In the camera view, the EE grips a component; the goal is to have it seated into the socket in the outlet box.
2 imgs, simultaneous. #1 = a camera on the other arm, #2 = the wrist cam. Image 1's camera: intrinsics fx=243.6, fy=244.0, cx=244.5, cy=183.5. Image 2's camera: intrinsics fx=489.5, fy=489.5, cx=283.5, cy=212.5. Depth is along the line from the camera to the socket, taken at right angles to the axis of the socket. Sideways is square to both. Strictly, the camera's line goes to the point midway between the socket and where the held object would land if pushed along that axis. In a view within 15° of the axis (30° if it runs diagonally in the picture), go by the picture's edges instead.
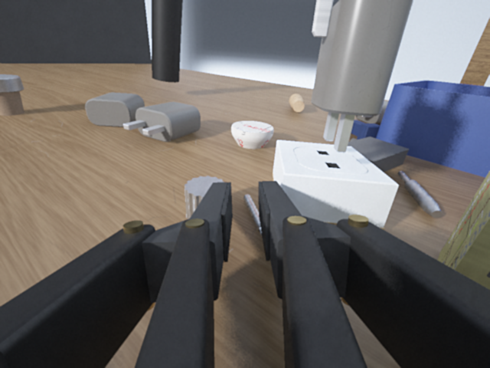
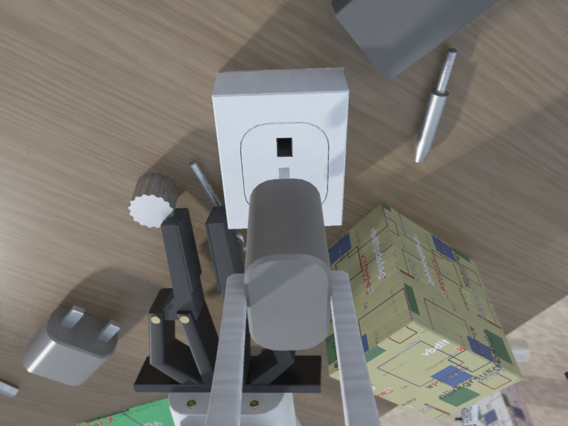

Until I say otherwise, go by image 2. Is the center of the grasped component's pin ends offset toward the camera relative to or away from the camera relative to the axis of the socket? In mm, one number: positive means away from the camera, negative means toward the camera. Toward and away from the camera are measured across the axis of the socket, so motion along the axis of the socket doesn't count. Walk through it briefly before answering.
Image 2: tip at [285, 197], socket at [285, 171]
Image 1: tip at [333, 144], socket at [327, 158]
Let g be the gap along the axis, d the offset away from image 2's camera, and s the offset to the right in image 2
s ≈ -0.5 mm
In image 2 it looks 10.3 mm out along the axis: 0.53 g + 0.85 d = 10.3
In image 1 it looks 7.3 mm out along the axis: 0.96 g - 0.26 d + 0.08 s = 7.3
Solving: g = 9.3 mm, d = 6.3 mm
=> 6.3
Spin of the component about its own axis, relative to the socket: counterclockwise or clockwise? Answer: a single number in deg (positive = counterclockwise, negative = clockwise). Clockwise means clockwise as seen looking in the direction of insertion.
0
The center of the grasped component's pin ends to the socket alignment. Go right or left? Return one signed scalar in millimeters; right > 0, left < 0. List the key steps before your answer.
Tip at [285, 197], socket at [285, 171]
Gap along the axis ≈ 9.3 mm
Pushed straight in, it lands at [284, 184]
Its miss has a component of 1.2 px left
Scale that way ≈ 2.46 px/mm
Offset = 1.2 / 2.46 = 0.5 mm
=> 0.5
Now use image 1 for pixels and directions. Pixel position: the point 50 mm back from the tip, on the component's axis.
[359, 29]
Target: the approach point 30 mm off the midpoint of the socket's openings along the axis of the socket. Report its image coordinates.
[340, 100]
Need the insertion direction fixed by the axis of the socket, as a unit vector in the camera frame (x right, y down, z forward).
[-0.07, 0.91, 0.41]
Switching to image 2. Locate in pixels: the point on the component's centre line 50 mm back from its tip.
[288, 289]
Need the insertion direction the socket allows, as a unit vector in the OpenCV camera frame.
[-0.02, -0.60, 0.80]
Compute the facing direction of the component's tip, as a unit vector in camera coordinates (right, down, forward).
[-0.02, -0.60, 0.80]
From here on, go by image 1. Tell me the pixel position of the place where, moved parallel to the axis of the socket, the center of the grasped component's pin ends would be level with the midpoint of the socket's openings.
[329, 162]
